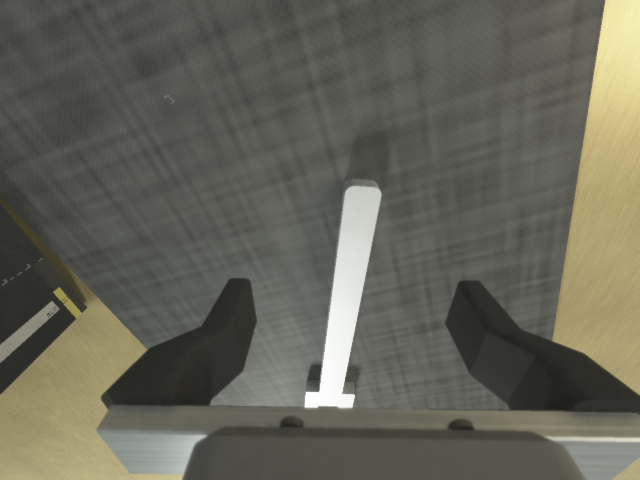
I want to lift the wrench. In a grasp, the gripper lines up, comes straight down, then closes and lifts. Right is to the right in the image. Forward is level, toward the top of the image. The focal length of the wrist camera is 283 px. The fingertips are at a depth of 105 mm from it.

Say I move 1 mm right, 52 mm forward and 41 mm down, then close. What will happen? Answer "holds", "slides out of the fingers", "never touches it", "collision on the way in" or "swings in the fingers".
never touches it

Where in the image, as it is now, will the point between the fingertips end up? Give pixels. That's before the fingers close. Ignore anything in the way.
[352, 134]
